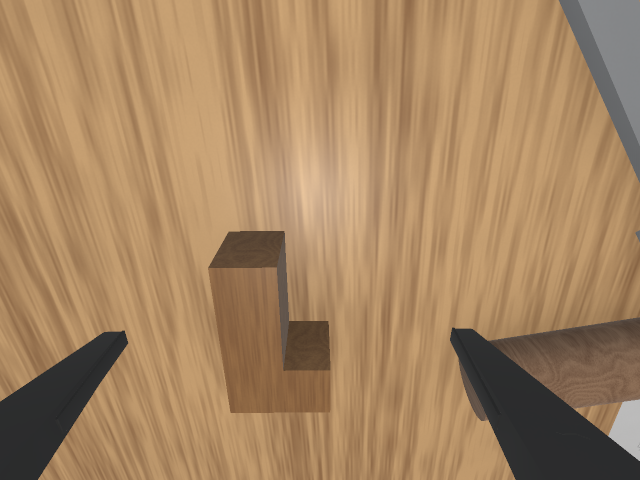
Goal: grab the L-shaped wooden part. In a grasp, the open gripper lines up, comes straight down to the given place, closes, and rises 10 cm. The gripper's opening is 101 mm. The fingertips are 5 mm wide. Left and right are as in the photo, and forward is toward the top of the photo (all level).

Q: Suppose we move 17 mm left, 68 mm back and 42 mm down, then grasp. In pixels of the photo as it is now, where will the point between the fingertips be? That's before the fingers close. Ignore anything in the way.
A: (266, 388)

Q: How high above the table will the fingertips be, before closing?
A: 18 mm

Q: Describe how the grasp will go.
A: It slips out as the fingers close.

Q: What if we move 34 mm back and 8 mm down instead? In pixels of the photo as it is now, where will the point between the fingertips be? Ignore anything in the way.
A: (293, 393)

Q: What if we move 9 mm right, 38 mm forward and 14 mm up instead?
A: (318, 244)

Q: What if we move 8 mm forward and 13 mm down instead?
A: (290, 291)

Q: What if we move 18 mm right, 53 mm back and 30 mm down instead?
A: (337, 383)

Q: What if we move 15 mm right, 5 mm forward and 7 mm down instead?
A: (335, 308)

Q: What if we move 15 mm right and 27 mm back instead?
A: (335, 397)

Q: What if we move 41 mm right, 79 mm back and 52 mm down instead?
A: (378, 388)

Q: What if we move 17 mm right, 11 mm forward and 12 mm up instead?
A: (345, 331)
